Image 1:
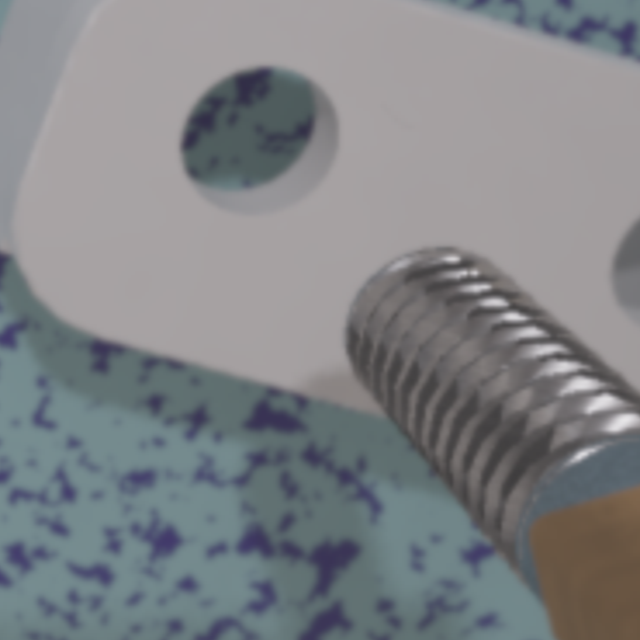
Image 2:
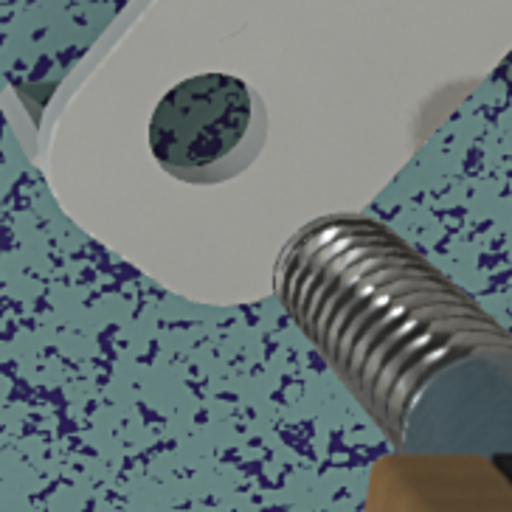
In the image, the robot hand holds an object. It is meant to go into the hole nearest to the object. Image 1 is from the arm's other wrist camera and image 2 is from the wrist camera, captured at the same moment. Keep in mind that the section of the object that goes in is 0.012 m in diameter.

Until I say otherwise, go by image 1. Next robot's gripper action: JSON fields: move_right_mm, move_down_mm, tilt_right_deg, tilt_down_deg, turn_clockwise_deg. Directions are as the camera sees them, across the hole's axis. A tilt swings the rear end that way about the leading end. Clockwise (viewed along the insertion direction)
{"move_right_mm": 0.5, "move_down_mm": 0.0, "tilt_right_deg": 0, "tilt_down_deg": 0, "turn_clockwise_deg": 0}
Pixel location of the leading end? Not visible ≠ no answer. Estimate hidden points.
(429, 325)
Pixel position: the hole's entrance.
(259, 141)
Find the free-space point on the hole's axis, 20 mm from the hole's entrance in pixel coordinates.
(360, 246)
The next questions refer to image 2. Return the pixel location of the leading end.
(337, 270)
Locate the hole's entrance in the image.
(208, 129)
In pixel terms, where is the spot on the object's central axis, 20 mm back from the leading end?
(468, 406)
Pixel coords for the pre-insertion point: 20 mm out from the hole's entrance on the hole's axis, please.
(283, 207)
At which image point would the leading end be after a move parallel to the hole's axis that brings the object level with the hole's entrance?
(206, 133)
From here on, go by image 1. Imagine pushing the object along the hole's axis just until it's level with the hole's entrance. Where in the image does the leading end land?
(254, 141)
